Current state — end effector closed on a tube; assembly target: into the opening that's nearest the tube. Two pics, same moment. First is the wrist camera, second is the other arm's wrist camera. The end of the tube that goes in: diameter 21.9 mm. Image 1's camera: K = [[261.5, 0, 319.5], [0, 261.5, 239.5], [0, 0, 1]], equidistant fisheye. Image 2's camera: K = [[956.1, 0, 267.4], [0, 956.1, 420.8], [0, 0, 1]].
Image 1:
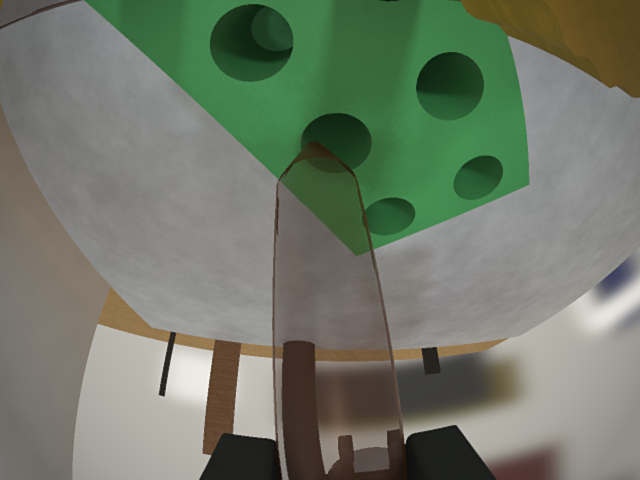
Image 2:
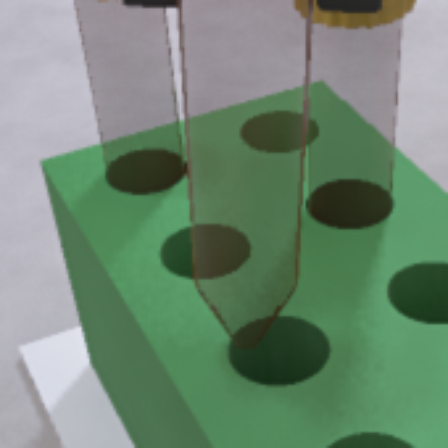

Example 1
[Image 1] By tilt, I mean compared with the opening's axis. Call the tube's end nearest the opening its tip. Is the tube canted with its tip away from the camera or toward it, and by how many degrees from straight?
Tip toward the camera, 4.1°
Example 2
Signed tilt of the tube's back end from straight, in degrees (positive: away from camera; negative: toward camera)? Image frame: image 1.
+4.1°
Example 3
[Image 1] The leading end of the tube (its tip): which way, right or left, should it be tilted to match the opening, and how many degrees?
Right, 3.8°
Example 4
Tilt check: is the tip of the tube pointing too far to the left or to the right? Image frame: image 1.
left
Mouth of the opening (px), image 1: (336, 145)
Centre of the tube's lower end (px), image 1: (313, 147)
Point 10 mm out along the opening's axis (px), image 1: (337, 162)
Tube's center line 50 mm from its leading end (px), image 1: (327, 297)
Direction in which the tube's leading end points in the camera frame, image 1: [-0.07, -0.82, 0.57]
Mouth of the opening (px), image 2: (278, 349)
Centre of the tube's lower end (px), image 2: (246, 341)
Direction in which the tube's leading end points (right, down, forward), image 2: [-0.02, 0.62, 0.78]
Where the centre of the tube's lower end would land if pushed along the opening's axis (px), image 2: (246, 347)
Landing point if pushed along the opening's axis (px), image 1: (313, 144)
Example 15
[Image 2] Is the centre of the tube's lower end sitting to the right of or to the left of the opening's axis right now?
Left
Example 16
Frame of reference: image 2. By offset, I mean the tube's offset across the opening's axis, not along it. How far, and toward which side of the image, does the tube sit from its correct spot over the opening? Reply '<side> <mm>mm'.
left 7.2mm
